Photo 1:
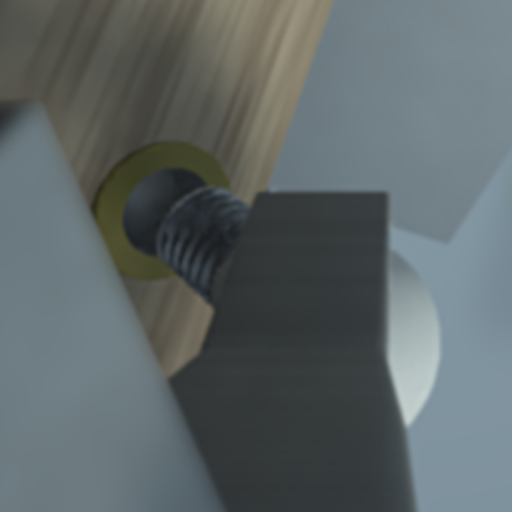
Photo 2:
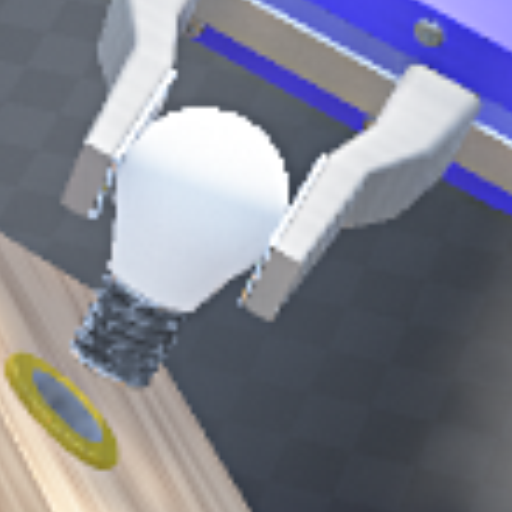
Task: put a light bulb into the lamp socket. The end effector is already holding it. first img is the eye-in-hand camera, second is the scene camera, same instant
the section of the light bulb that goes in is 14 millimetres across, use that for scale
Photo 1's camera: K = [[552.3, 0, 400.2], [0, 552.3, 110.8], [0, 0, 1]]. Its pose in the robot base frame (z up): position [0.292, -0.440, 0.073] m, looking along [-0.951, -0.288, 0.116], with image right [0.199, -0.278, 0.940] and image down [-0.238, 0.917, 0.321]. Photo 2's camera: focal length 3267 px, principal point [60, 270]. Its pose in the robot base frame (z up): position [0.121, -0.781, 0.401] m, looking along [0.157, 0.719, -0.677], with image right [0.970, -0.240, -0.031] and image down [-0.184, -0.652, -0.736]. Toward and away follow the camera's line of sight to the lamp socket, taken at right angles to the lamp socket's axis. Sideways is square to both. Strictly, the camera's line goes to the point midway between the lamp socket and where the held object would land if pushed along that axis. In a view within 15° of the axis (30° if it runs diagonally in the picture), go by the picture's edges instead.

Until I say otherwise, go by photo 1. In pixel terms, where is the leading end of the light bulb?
[196, 225]
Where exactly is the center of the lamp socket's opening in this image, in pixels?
[169, 212]
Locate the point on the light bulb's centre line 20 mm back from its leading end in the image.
[283, 296]
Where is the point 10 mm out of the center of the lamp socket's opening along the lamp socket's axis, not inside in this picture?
[199, 227]
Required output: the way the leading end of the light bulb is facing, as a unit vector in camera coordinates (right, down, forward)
[-0.77, -0.36, 0.52]
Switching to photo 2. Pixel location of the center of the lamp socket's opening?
[67, 406]
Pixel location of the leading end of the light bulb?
[107, 366]
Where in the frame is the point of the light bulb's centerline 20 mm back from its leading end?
[170, 252]
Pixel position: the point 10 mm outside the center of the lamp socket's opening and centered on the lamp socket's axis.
[113, 361]
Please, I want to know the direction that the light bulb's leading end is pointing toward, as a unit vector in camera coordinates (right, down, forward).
[-0.46, 0.85, 0.25]
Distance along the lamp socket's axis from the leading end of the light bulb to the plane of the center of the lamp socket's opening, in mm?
8.8 mm
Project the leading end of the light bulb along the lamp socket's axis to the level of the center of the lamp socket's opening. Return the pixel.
[67, 406]
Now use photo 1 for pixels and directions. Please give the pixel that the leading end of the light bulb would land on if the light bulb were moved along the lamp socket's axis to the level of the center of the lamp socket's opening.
[170, 211]
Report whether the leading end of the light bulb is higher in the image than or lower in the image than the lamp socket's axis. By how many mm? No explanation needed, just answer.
0.1 mm higher
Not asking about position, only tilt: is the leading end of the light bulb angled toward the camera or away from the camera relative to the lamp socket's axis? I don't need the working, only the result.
Toward
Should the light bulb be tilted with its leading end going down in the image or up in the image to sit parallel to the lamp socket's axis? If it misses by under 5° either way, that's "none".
Down
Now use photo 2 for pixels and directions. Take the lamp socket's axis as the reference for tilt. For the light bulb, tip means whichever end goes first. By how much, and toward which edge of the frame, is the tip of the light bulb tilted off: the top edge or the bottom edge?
17° toward the bottom edge
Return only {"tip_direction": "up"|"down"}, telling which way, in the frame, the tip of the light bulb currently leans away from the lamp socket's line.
{"tip_direction": "down"}
